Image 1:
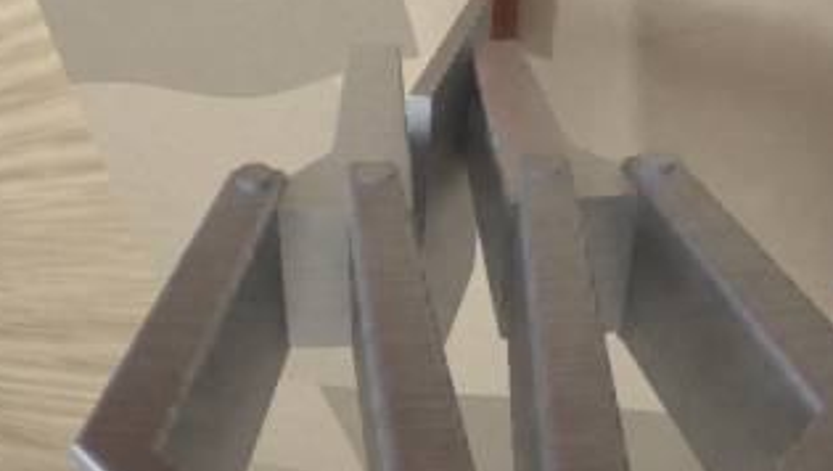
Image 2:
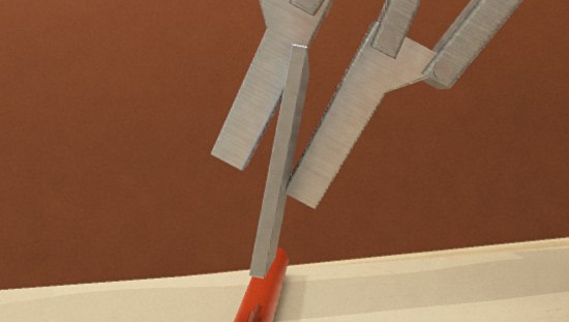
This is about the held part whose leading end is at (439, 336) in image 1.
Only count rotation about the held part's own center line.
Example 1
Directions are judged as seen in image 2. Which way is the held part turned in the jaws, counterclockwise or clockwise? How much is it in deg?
17 degrees counterclockwise
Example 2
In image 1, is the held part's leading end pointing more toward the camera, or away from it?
Away
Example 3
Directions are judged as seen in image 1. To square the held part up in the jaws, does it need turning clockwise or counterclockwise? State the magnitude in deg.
17 degrees counterclockwise
